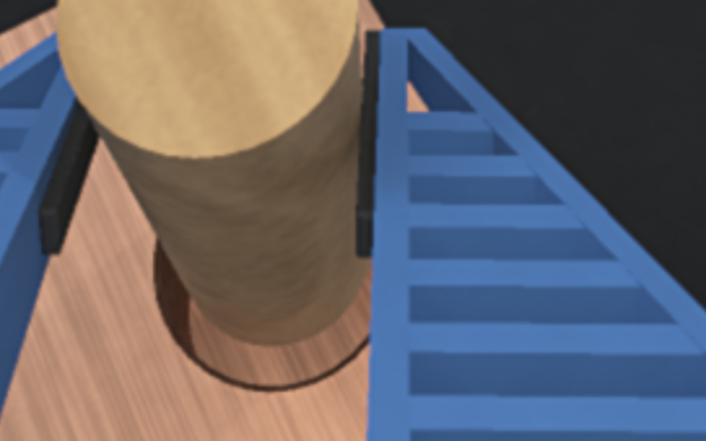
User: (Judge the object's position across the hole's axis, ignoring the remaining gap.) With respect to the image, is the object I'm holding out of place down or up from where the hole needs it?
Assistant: up

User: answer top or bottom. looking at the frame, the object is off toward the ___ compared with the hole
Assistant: top
